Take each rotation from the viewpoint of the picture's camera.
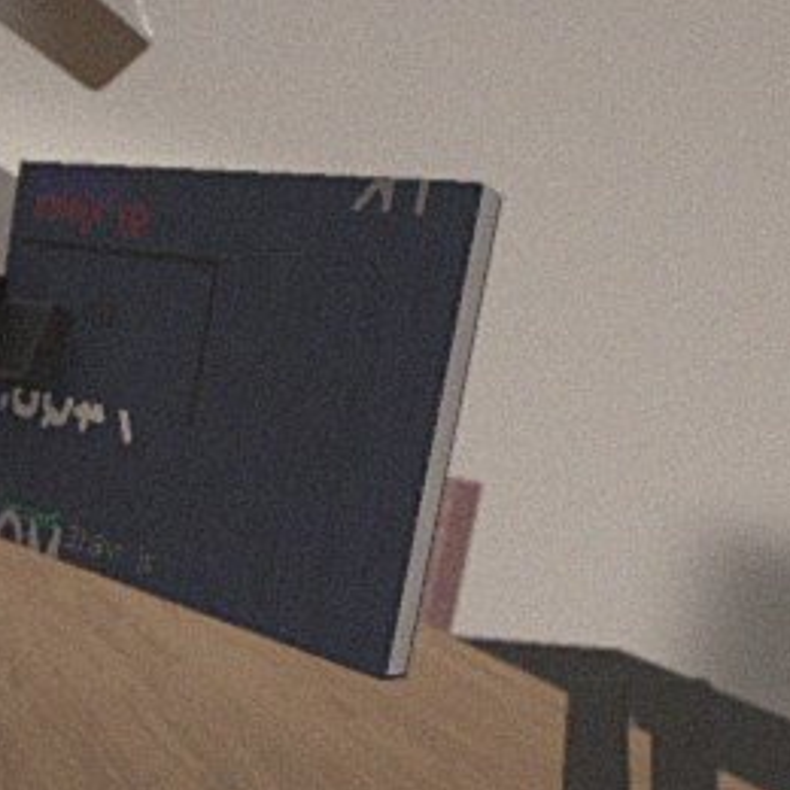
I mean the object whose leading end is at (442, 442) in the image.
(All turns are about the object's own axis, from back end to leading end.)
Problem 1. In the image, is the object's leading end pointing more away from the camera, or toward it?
toward
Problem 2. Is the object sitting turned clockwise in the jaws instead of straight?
no
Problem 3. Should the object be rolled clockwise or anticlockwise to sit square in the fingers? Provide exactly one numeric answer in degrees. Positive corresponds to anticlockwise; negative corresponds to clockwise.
-15
